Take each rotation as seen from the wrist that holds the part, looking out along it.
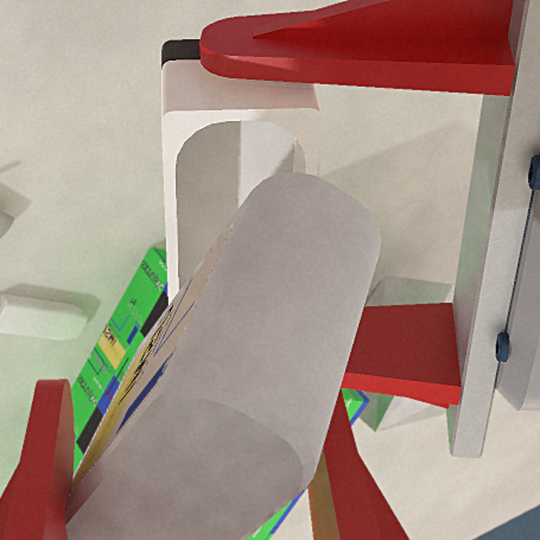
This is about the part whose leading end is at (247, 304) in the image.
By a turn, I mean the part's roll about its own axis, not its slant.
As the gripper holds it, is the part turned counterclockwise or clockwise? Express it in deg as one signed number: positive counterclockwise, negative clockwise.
-28
